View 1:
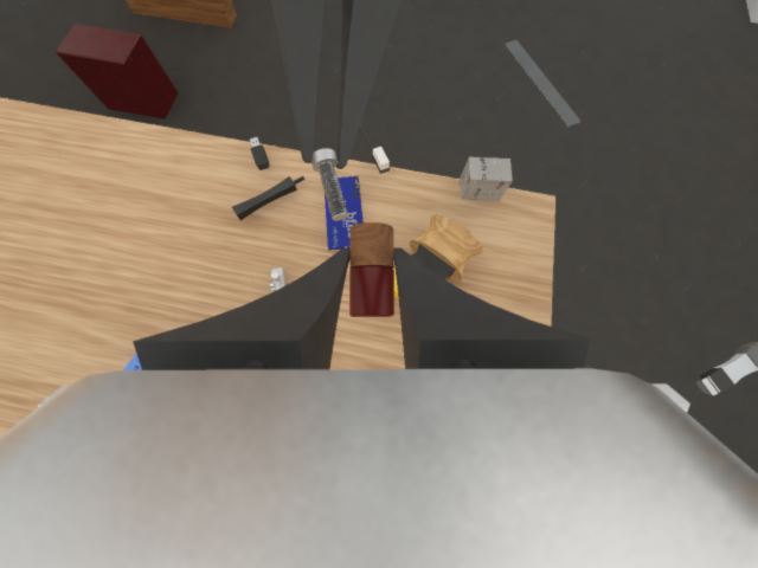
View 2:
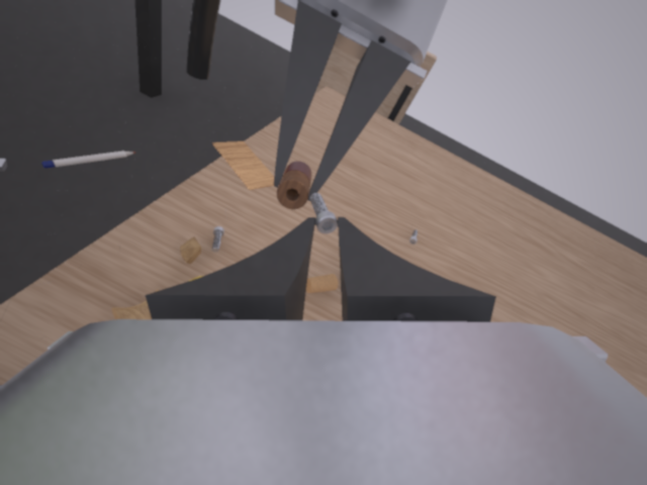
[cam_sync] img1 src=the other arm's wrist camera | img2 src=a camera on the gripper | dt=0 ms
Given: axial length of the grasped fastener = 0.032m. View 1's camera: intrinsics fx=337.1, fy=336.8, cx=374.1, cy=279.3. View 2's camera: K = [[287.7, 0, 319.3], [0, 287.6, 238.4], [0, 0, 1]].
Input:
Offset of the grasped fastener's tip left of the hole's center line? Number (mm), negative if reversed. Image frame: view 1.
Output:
15
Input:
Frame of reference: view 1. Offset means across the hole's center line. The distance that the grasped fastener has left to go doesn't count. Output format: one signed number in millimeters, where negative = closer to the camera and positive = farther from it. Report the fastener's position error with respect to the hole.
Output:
-5
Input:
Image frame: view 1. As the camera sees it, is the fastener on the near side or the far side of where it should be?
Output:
the near side
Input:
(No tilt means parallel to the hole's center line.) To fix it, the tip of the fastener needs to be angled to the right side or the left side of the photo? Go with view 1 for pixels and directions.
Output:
It needs to be angled to the left side.
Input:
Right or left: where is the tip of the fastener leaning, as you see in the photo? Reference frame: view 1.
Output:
right
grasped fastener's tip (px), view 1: (340, 217)
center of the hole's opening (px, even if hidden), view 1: (371, 228)
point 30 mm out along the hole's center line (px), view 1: (371, 168)
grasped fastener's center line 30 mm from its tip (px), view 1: (323, 158)
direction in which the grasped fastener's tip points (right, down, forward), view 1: [0.28, 0.96, -0.11]
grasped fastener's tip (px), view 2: (315, 198)
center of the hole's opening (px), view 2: (292, 195)
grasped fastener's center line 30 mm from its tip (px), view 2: (326, 223)
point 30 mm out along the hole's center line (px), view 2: (286, 216)
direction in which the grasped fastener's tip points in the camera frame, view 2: [-0.22, -0.59, 0.78]
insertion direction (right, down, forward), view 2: [0.04, -0.52, 0.85]
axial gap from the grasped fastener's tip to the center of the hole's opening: 4 mm
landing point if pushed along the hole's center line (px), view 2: (316, 195)
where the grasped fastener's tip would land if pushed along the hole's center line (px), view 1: (340, 225)
